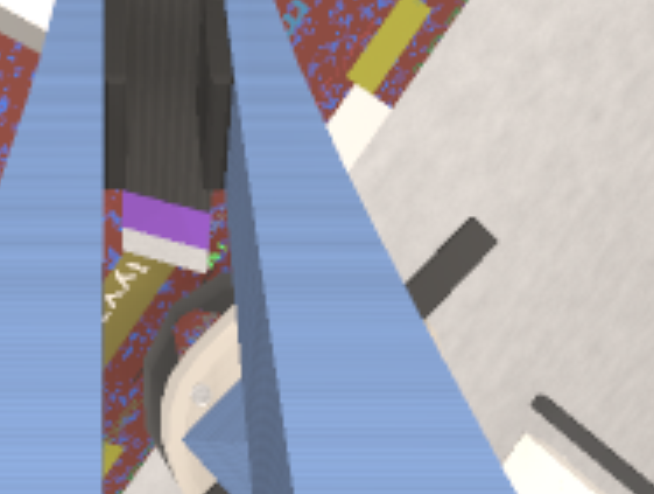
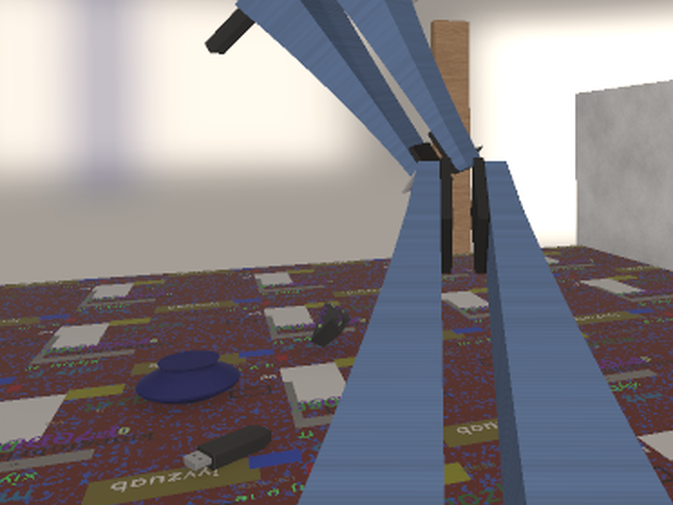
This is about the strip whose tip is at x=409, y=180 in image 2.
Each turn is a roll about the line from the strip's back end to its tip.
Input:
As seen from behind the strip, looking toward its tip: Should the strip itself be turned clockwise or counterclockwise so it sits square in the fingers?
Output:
Counterclockwise
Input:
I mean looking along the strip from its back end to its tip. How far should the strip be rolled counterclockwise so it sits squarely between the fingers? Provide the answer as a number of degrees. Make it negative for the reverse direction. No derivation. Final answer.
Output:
20
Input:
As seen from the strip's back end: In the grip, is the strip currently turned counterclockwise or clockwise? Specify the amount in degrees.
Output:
Clockwise, 20 degrees
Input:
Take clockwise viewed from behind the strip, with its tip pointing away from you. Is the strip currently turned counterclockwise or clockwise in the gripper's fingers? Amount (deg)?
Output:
Clockwise, 20 degrees
